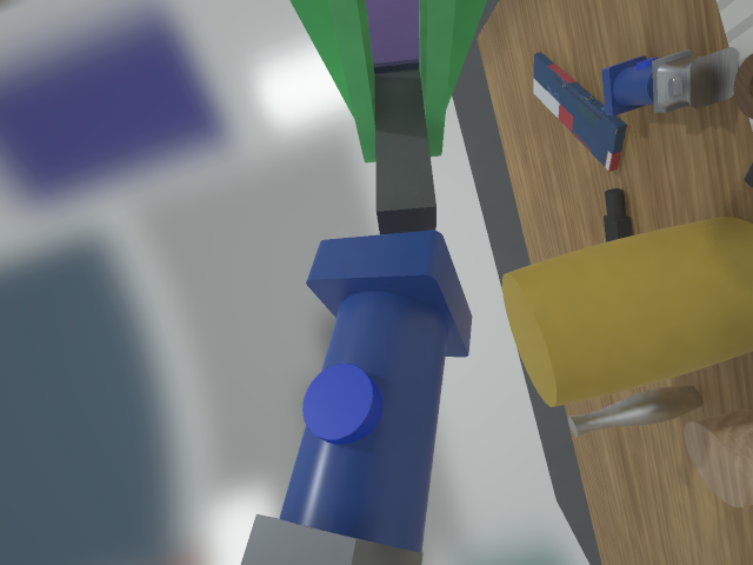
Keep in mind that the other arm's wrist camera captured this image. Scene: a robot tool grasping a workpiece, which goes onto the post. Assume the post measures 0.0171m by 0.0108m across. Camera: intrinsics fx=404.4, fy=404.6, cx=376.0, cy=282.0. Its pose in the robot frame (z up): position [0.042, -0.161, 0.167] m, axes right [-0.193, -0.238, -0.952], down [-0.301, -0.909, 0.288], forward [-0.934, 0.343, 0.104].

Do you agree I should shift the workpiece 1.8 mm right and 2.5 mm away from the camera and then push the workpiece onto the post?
Not yet. That move goes the wrong way. Swing the workpiece's rear end 12 deg right, pivoting on its leading end. Twist it 15 deg clockwise, as seen from its rear end. Shift the workpiece 1.8 mm right and 2.5 mm toward the camera. Then push it straight on.
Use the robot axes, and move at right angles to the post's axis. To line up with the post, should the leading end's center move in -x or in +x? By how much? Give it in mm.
+x, 2.2 mm
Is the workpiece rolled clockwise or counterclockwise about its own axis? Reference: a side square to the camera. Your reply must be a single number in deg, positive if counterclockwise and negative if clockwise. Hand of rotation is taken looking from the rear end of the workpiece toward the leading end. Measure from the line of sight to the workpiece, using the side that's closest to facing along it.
+24
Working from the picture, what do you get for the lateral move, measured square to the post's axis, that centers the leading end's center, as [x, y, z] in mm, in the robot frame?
[2.2, 0.2, -2.1]
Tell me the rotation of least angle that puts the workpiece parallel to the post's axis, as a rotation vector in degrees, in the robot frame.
[12, 3, -1]
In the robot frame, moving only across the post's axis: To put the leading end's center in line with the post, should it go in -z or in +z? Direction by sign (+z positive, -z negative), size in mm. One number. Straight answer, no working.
-2.1
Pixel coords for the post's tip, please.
[408, 239]
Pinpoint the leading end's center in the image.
[401, 282]
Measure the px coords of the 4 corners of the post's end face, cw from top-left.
[376, 211], [436, 206], [435, 263], [384, 267]
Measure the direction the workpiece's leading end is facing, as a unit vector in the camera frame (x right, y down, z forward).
[0.20, -0.83, 0.52]
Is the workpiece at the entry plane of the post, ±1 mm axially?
No
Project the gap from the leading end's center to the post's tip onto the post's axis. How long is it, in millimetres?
8.2 mm
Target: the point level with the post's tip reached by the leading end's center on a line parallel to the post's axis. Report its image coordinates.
[399, 248]
